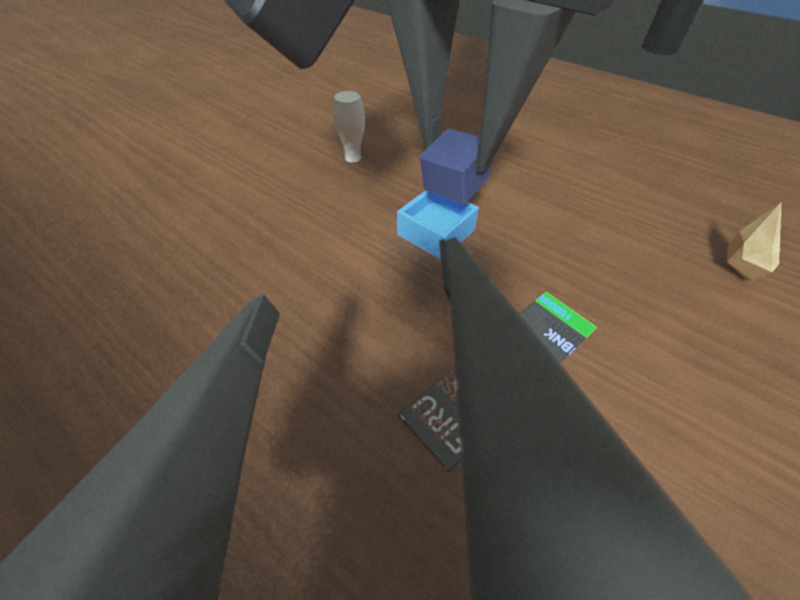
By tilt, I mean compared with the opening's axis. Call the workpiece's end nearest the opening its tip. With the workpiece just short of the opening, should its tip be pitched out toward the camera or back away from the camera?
Out toward the camera

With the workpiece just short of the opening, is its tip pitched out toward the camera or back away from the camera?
Back away from the camera

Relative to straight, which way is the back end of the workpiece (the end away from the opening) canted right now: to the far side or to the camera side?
Camera side

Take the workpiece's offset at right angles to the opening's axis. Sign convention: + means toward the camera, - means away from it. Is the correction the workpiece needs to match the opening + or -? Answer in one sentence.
The correction is +.

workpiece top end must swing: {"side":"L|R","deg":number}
{"side":"R","deg":9}

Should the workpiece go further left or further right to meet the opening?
left

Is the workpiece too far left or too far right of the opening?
right

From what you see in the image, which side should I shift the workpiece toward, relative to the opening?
The left
